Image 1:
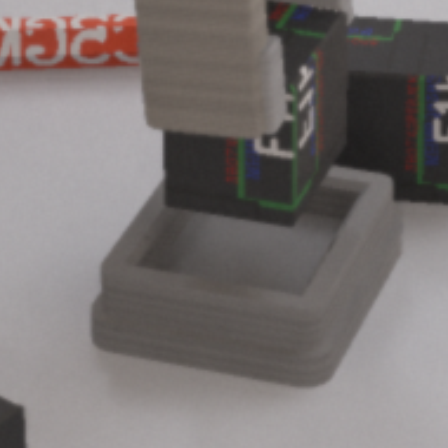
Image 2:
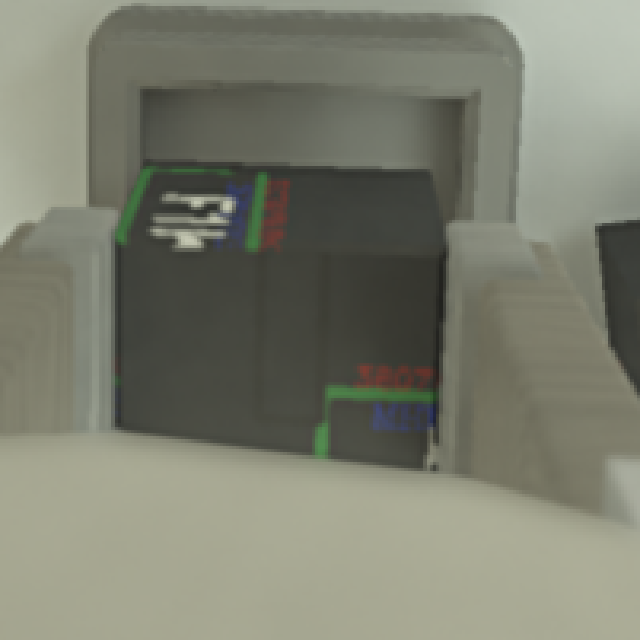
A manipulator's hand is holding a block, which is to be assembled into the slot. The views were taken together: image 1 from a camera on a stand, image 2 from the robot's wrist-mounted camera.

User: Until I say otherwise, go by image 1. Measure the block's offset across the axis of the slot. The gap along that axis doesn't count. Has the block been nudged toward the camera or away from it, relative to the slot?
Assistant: Toward it
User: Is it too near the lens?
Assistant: Yes
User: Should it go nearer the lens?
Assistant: No
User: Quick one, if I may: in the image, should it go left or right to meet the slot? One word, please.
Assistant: left
